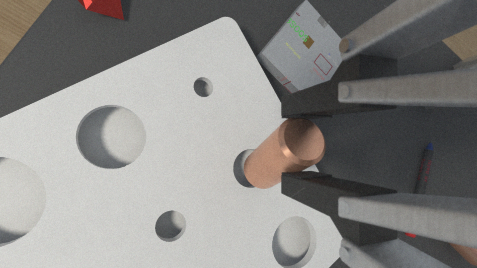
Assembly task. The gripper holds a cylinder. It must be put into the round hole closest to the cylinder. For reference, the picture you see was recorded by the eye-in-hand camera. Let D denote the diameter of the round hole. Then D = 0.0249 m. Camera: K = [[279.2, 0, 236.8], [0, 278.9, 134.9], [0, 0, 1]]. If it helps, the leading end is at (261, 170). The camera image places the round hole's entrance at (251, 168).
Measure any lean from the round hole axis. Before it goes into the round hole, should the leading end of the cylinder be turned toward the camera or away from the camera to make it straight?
toward
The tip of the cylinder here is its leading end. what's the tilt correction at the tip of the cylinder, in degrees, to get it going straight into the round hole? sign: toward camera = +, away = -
+6°
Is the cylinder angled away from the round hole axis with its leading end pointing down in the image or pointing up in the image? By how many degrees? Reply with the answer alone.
down, 17°
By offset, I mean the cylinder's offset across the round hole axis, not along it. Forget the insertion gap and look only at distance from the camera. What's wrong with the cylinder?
Too far from the camera.
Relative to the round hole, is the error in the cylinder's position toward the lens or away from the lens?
Away from the lens
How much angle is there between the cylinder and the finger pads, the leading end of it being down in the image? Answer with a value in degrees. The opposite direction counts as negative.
+22
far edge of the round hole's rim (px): (268, 169)
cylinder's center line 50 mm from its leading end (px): (298, 142)
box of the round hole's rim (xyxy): [233, 149, 268, 187]
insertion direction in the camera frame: [-0.36, 0.07, 0.93]
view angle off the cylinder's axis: 26°
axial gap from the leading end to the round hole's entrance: 7.1 mm
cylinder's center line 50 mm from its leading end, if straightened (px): (309, 175)
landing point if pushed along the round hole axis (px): (256, 169)
